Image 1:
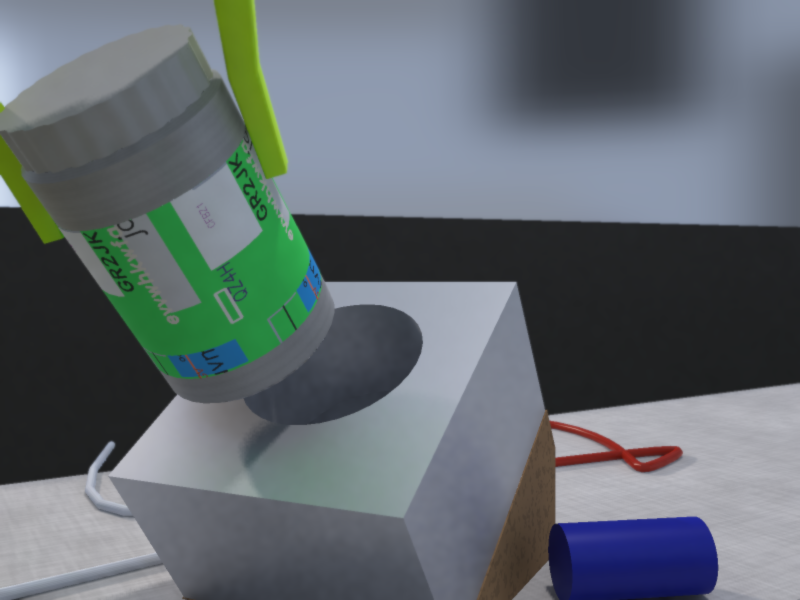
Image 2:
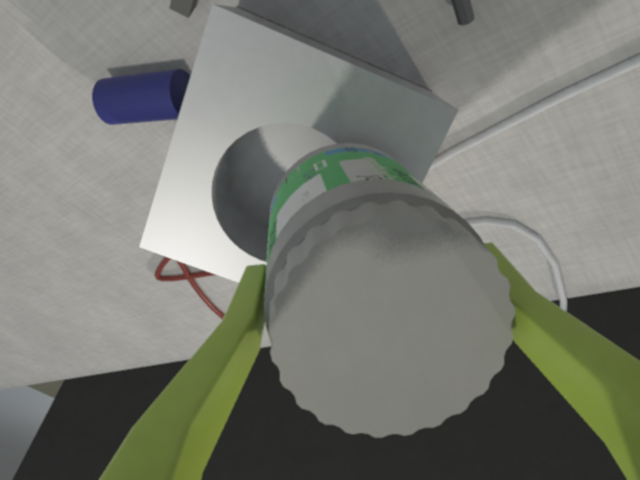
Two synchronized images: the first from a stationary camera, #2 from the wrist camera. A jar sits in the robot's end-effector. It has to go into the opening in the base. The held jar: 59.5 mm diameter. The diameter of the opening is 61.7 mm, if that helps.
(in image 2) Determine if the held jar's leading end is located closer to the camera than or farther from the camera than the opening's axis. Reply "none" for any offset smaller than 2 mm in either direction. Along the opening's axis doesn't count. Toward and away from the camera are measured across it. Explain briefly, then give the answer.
Image 2: leading end at [344, 217], opening at [285, 197]
Image 1: leading end at [252, 340], opening at [331, 359]
Let g be the gap along the axis, d the offset away from image 2's camera, and s the offset to the right in image 2
s ≈ 24.3 mm
In image 2 it looks 2.5 mm out along the axis: 0.32 g + 0.93 d - 0.16 s = 2.5
In image 1 it looks 15.3 mm out along the axis: 0.83 g + 0.52 d + 0.19 s = 15.3
Solving: g = 10.9 mm, d = 3.1 mm
Answer: Farther

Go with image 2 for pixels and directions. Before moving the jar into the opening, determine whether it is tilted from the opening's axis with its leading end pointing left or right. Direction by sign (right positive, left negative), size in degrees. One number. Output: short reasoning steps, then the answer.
Leading end at [344, 217]
50 mm back along its center line: [363, 261]
If it were straight, that would be at [350, 272]
The difference has a component of 12.2 px right
At about 3.21 px/mm, that's 12.2 / 3.21 = 3.8 mm
Its rear end leans asin(3.8 / 50) = 4° that way, so its leading end points left
Answer: -4

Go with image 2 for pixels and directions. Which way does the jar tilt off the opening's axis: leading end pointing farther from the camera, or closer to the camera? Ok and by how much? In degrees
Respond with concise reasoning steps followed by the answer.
Leading end at [344, 217]
50 mm back along its center line: [363, 261]
If it were straight, that would be at [350, 272]
The difference has a component of 10.9 px closer to the camera
At about 2.91 px/mm, that's 10.9 / 2.91 = 3.7 mm
Its rear end leans asin(3.7 / 50) = 4° that way, so its leading end points farther from the camera
Answer: 4° farther
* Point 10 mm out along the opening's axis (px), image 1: [322, 335]
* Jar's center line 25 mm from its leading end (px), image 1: [218, 282]
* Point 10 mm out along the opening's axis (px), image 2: [284, 205]
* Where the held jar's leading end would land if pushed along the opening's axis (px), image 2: [343, 208]
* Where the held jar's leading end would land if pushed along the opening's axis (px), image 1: [264, 365]

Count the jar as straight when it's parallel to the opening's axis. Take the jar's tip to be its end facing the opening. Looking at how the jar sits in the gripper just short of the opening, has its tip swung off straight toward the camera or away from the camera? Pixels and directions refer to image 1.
Its tip has swung 2° away from the camera.

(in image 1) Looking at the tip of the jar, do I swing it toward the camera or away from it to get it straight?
Toward
